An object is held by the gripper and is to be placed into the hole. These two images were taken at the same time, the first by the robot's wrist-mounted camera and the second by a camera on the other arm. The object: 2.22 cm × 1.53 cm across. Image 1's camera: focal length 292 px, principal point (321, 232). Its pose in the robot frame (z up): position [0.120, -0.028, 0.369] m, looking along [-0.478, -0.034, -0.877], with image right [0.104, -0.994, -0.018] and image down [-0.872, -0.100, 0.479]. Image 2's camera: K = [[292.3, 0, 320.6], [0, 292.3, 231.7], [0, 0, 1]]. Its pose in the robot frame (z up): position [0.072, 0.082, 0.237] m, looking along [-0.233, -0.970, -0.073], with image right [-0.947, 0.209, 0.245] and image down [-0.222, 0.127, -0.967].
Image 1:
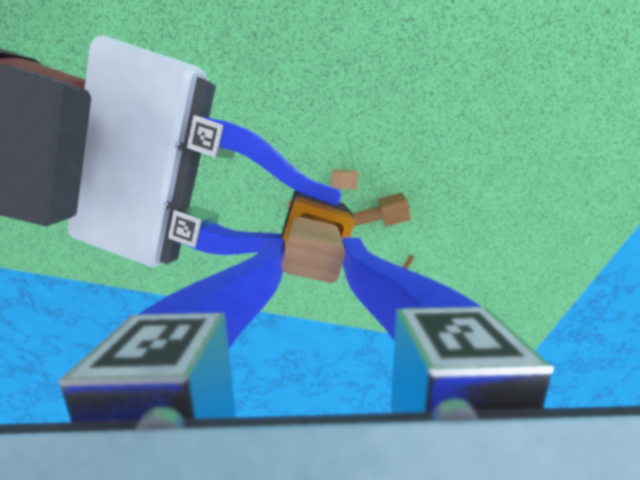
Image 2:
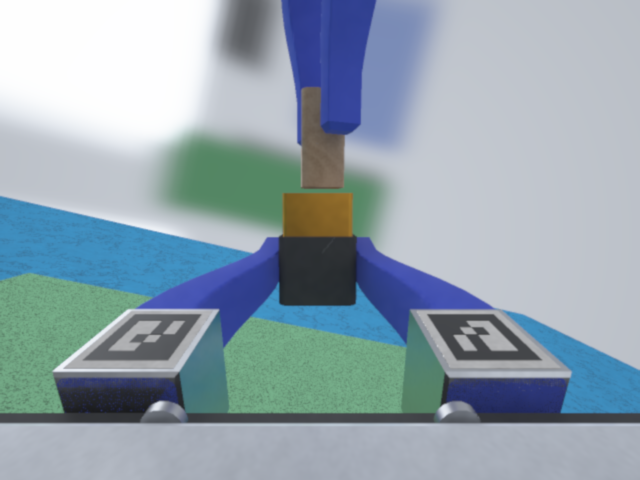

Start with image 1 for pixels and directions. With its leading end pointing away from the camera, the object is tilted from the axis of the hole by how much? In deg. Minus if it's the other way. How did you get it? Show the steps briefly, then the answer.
If it were straight, the object would be seen about 16° from end-on
It's seen about 16° from end-on
Its back end leans 16 - 16 = 0°
Final answer: 0
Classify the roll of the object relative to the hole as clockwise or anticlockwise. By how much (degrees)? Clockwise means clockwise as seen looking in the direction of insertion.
4 deg anticlockwise
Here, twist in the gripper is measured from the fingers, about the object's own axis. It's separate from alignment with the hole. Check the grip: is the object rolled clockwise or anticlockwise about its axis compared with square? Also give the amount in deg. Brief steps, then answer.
Across its leading end, its midline runs from (291, 230) to (335, 241)
Square in the fingers, that would run from (290, 236) to (336, 235)
So it's rolled about 15° clockwise
Final answer: 15 deg clockwise
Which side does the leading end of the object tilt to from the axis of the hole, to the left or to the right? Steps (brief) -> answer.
Leading end at (313, 236)
30 mm back along its center line: (313, 257)
If it were straight, that would be at (316, 257)
The difference has a component of 3.3 px to the left
At about 2.6 px/mm, that's 3.3 / 2.6 = 1.3 mm
Its back end leans asin(1.3 / 30) = 2° that way, so its leading end points to the right
Final answer: Right
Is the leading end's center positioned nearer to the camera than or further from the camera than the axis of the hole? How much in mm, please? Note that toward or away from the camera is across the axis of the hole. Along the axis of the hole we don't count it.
0.1 mm further
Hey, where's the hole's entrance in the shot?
(318, 233)
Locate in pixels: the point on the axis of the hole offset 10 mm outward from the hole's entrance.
(319, 239)
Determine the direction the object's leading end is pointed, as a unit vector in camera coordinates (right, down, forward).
[-0.02, -0.26, 0.97]
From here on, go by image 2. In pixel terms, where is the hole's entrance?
(318, 195)
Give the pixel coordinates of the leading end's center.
(321, 188)
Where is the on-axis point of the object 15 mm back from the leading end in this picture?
(321, 147)
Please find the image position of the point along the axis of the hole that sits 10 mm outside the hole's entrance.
(317, 169)
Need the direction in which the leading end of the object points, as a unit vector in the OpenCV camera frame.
[-0.01, 0.99, 0.11]
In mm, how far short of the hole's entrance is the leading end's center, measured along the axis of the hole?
2.7 mm
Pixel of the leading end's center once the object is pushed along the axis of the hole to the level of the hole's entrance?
(321, 195)
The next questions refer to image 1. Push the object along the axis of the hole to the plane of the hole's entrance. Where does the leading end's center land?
(313, 234)
